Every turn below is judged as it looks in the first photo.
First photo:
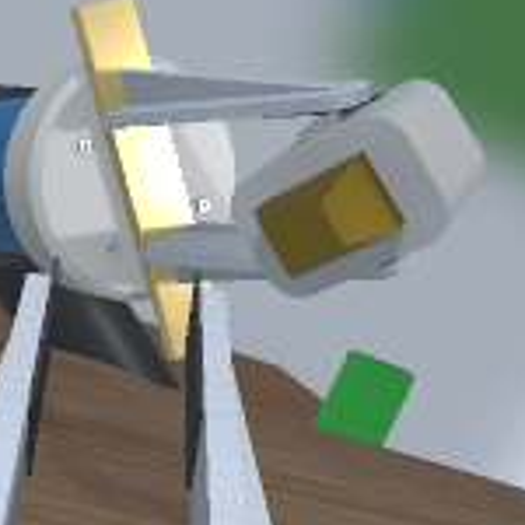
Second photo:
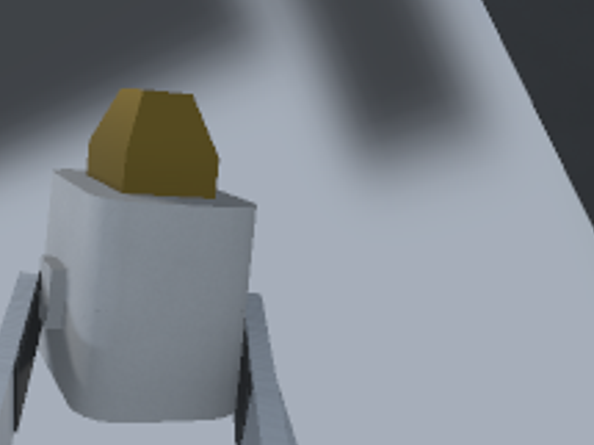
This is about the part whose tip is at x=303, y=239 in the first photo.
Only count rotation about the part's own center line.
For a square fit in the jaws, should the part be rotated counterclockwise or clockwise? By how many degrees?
Clockwise, 18°

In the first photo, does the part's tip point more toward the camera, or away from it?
Toward
